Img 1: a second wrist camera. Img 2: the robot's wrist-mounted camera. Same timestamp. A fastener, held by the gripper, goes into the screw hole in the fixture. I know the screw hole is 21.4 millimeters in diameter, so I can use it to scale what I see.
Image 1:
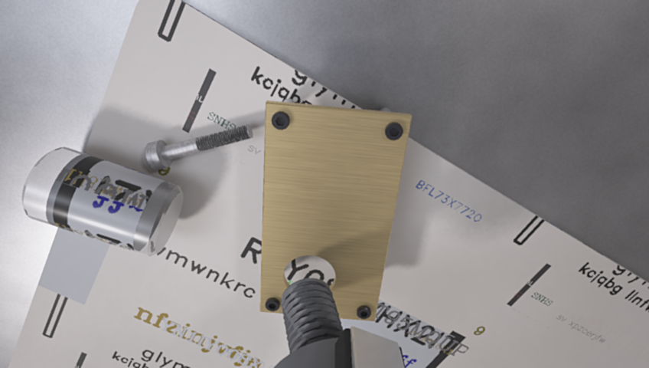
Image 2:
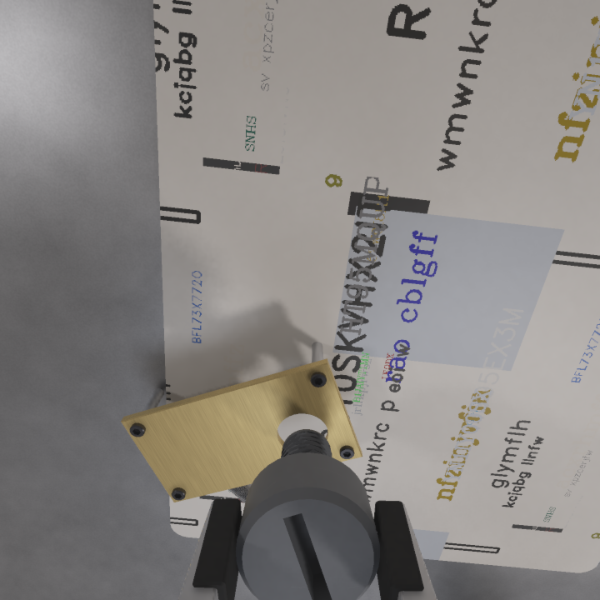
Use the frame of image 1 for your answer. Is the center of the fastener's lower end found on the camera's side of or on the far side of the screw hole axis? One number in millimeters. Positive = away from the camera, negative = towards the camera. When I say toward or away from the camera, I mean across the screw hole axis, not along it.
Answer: +1.5
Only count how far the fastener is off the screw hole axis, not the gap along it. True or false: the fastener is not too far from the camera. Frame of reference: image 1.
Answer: False
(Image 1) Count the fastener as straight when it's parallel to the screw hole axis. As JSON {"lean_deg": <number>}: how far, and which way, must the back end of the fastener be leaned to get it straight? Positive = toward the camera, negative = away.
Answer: {"lean_deg": 5.7}
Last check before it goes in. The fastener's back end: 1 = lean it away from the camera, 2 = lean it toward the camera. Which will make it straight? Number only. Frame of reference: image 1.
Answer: 2
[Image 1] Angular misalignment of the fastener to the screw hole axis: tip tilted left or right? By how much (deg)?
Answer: Left, 14.4 degrees
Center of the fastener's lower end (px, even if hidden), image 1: [306, 295]
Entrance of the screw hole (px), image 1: [309, 277]
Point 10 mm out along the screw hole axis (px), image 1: [307, 293]
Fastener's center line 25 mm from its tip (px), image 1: [319, 351]
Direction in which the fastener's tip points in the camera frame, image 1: [-0.22, -0.49, 0.84]
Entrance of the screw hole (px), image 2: [302, 434]
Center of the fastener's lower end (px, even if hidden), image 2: [306, 451]
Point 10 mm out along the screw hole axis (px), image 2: [302, 452]
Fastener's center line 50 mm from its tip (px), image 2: [307, 548]
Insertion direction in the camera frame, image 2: [0.02, -0.40, 0.92]
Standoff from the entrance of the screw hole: 9.4 mm
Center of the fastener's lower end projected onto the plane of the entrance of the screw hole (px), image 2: [306, 434]
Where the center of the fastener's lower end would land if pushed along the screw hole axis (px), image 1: [307, 280]
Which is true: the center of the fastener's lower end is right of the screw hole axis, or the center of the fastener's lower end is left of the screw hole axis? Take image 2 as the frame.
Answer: Right
